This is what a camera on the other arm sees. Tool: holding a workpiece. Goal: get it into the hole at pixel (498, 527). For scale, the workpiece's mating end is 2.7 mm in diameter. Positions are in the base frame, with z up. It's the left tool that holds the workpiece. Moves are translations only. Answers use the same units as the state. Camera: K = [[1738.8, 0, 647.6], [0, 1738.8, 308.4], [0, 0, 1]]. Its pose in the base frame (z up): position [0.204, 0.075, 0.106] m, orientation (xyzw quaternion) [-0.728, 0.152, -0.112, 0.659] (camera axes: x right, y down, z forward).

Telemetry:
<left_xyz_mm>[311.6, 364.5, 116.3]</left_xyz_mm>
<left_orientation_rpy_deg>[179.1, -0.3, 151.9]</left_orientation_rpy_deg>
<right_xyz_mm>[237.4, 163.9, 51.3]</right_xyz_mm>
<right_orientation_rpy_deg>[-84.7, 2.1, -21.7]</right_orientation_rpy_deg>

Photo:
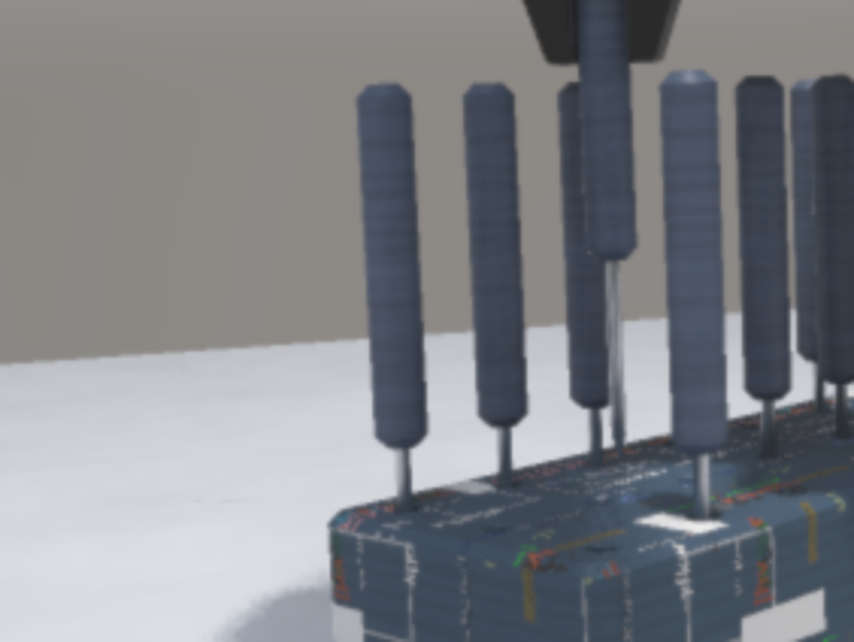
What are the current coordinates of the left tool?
[311.6, 364.5, 116.3]
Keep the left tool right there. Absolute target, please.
[311.6, 364.5, 116.3]
